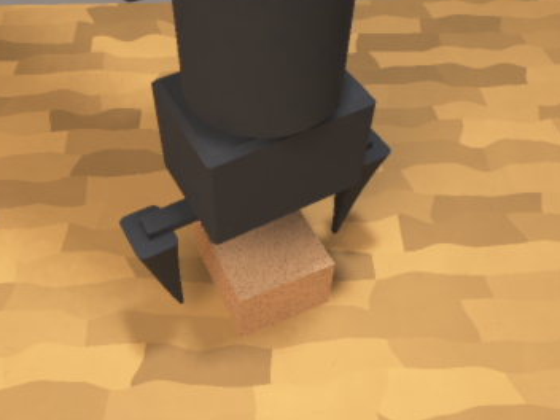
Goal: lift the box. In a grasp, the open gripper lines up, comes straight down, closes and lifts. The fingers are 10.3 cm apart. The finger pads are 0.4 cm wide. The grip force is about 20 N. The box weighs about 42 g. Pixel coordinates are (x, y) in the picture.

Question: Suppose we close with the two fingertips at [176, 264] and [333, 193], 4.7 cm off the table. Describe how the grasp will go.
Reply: The fingers miss it, and close on air.
